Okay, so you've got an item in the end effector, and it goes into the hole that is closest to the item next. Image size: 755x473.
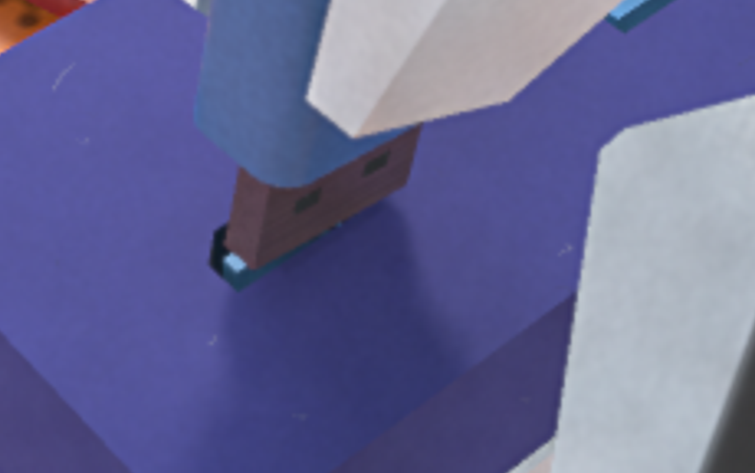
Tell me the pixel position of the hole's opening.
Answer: (293, 216)

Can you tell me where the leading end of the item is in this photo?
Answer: (307, 209)

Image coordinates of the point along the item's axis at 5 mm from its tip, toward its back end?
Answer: (319, 154)

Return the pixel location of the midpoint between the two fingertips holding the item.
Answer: (325, 49)

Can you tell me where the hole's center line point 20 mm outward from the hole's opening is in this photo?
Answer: (316, 3)

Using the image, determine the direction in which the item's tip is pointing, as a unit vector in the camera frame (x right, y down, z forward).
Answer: [-0.04, 0.77, 0.64]

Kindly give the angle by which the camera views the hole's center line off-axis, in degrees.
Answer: 39.6°

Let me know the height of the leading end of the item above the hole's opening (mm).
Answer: 2 mm

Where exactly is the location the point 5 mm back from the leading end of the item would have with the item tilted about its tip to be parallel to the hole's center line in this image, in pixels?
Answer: (313, 159)

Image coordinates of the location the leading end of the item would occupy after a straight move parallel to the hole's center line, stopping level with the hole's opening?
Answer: (305, 228)

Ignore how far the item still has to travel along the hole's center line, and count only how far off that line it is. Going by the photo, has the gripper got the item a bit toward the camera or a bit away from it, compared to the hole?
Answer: A bit toward the camera, 1 mm.

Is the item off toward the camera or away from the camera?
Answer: toward the camera

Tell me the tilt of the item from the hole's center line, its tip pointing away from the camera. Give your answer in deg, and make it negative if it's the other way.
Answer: -6.6

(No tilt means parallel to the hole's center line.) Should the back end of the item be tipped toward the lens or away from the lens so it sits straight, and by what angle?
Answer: Toward the lens, 6.6°

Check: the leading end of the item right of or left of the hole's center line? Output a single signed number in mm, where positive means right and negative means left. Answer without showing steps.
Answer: +1

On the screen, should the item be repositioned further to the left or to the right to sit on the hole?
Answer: It should be repositioned further to the left.

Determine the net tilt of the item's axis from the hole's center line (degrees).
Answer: 7.8°
